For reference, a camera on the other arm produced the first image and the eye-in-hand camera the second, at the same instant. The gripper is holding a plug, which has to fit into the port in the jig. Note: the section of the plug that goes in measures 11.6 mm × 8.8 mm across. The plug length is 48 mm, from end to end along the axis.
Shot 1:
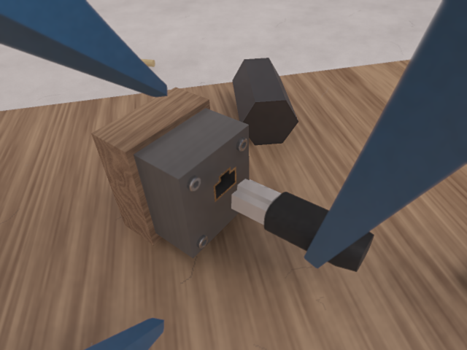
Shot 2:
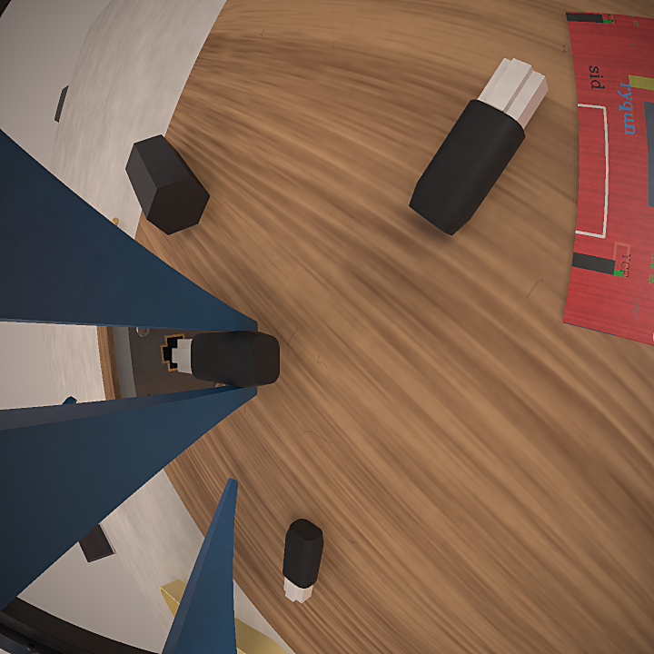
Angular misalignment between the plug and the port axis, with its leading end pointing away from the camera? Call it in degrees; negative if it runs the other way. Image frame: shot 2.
1
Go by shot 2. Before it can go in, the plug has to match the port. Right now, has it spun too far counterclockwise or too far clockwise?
clockwise
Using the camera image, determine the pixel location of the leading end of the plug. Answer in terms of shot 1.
(240,193)
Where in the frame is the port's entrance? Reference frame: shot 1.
(225,184)
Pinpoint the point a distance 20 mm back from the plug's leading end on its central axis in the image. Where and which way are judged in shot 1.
(287,215)
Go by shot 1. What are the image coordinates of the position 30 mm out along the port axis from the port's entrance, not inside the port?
(293,218)
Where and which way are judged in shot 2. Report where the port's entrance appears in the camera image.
(176,352)
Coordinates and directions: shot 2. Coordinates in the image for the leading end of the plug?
(185,355)
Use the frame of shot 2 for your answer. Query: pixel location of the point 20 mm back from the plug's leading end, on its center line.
(212,357)
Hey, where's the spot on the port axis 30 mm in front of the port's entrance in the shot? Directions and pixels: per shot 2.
(217,356)
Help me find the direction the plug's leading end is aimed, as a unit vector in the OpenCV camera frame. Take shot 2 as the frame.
[-0.75, 0.04, 0.66]
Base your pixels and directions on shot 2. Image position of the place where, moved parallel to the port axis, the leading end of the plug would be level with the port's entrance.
(176,354)
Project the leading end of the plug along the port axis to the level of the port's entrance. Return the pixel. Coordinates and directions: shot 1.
(224,185)
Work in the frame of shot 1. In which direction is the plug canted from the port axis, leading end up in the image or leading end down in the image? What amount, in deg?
2° down
